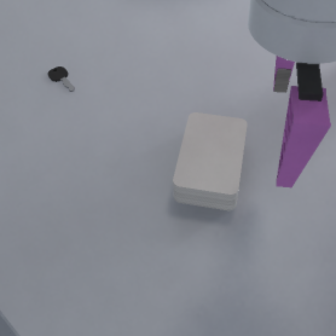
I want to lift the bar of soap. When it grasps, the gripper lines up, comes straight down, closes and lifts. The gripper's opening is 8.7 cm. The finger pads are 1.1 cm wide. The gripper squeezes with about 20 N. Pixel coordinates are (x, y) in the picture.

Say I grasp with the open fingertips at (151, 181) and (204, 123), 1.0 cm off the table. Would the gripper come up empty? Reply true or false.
true
